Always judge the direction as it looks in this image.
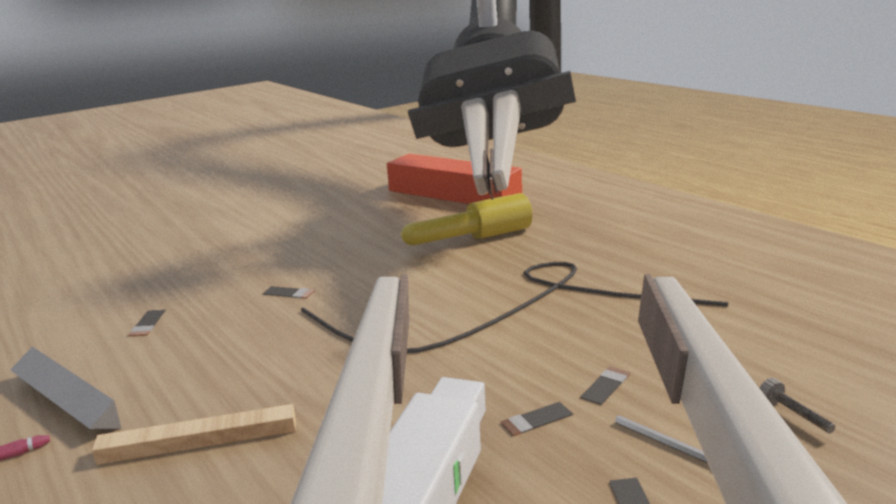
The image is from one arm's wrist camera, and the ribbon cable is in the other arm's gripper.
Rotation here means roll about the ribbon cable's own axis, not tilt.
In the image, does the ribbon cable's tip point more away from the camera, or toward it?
toward

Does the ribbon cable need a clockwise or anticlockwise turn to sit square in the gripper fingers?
anticlockwise
